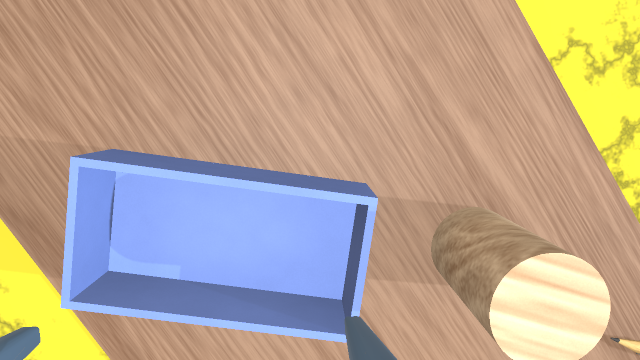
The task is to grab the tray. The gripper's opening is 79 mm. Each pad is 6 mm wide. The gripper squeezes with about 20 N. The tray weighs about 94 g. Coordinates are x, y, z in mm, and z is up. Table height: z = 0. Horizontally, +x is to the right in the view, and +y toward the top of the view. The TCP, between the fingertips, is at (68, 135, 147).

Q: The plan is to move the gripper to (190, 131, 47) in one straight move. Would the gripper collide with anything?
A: Yes

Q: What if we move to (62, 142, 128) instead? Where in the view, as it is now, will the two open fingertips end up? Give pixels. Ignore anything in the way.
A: (54, 285) and (320, 277)
